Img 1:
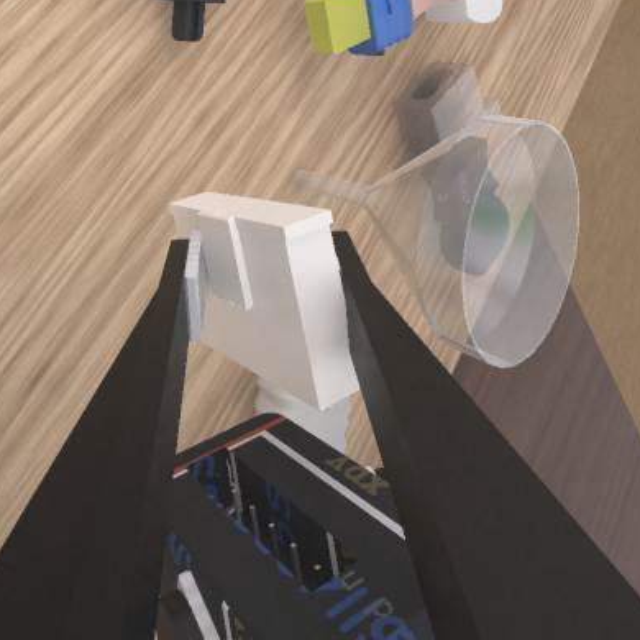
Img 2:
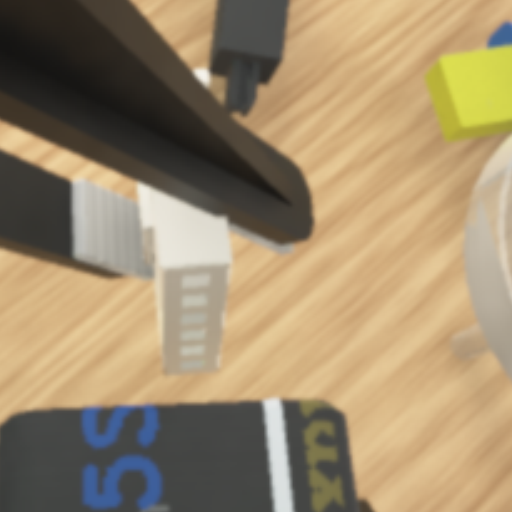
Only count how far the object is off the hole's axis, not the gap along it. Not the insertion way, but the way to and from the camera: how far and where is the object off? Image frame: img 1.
4.7 mm too far from the camera
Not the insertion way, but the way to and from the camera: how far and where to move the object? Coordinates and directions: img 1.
4.7 mm closer to the camera
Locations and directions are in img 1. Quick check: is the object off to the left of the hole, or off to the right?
It's off to the right.
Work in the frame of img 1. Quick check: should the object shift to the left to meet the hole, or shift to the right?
It should shift to the left.
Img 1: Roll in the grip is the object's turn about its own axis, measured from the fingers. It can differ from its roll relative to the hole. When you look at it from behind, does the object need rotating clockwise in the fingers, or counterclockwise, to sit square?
clockwise
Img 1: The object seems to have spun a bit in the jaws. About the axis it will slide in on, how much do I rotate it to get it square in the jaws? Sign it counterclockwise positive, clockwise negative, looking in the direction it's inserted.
-32°
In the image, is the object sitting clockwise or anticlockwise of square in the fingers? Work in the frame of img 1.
anticlockwise
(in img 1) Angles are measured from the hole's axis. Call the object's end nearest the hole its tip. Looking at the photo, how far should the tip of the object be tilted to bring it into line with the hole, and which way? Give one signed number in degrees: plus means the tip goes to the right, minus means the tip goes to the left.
-2°
